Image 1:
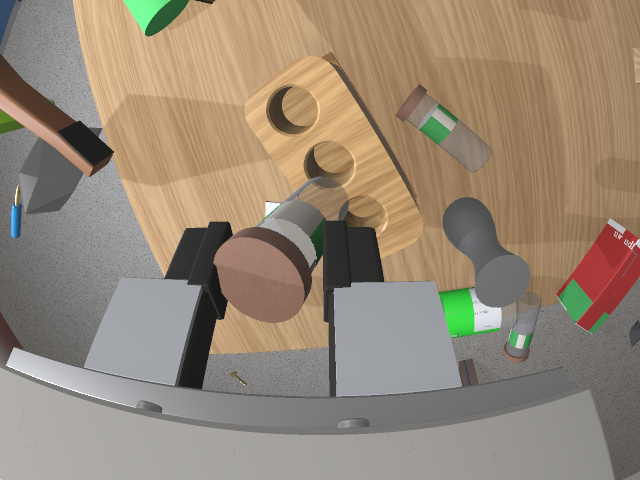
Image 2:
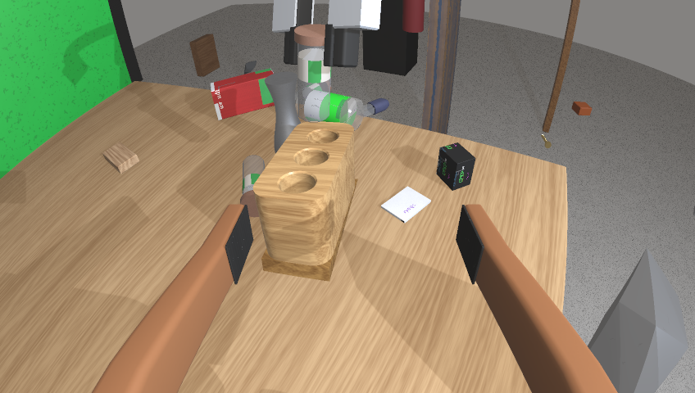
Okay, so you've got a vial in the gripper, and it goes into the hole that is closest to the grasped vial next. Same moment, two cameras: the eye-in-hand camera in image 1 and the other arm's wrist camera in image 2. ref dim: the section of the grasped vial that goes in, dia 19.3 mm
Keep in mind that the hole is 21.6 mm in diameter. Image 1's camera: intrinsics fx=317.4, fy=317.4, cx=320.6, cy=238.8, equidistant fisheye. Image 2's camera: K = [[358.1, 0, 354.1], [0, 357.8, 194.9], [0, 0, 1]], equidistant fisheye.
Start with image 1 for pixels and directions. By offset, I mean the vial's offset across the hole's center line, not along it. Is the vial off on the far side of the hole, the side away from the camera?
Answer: Yes
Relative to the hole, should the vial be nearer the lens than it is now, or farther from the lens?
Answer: Nearer
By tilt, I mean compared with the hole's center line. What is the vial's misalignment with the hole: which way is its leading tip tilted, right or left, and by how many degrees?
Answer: Right, 10 degrees
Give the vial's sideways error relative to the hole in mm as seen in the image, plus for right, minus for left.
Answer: +2.2 mm
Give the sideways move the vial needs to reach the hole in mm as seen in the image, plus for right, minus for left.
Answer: -2.2 mm
